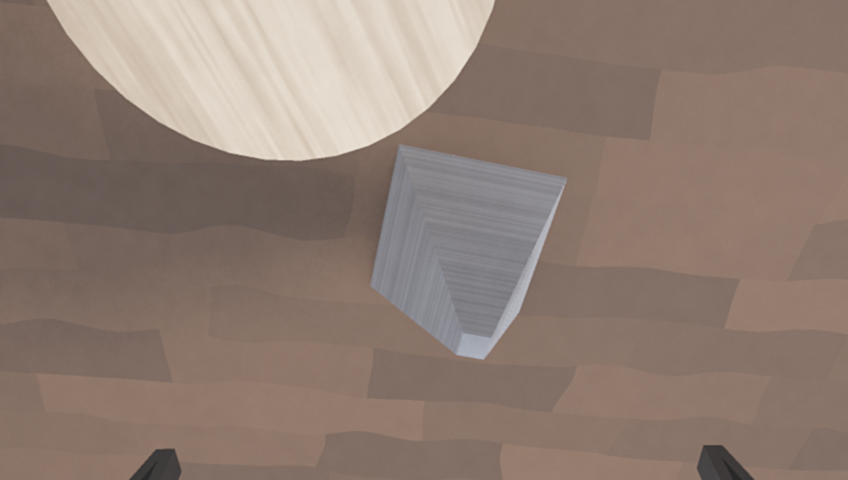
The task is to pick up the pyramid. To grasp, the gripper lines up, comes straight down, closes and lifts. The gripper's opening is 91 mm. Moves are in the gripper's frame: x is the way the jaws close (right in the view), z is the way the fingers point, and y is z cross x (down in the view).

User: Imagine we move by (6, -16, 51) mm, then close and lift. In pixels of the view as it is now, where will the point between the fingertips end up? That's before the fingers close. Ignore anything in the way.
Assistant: (461, 232)

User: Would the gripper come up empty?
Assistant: Yes

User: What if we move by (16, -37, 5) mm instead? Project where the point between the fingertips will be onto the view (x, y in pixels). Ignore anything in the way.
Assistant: (540, 260)

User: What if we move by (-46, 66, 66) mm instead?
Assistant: (291, 434)
